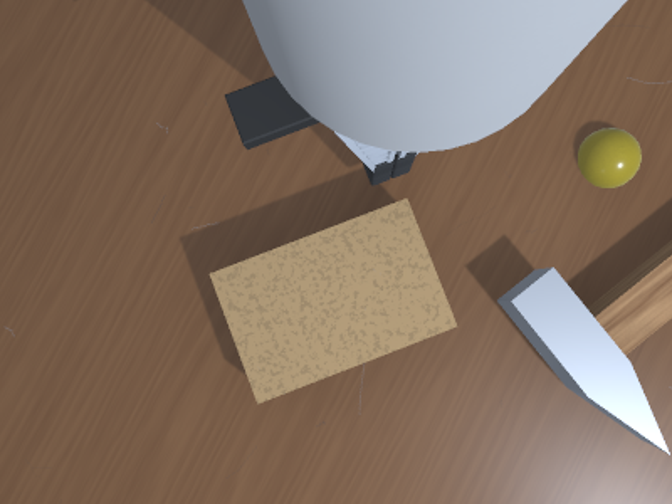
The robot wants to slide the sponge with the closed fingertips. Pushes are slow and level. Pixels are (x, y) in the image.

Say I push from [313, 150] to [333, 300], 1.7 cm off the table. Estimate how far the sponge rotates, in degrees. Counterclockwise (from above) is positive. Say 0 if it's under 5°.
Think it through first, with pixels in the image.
In the image, it goes mostly down.
The center of mass is at [334, 299].
The push's line passes through the center of mass.
Pushing down, through the center of mass, slides it with almost no turn.
Answer: 0
